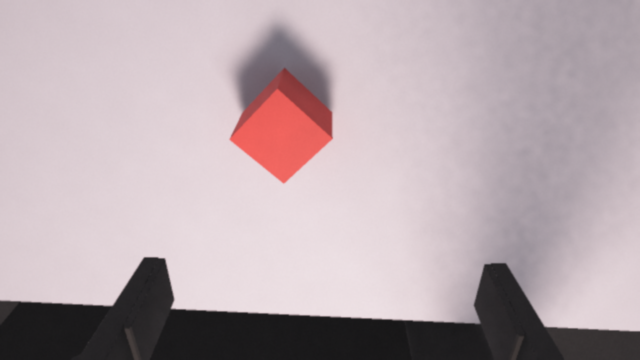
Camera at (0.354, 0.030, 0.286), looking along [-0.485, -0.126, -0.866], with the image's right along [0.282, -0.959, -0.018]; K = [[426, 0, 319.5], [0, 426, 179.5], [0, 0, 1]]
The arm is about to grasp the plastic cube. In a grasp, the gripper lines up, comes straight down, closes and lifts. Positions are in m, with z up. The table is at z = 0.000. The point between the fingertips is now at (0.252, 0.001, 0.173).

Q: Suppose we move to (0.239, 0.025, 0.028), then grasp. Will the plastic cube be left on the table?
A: No
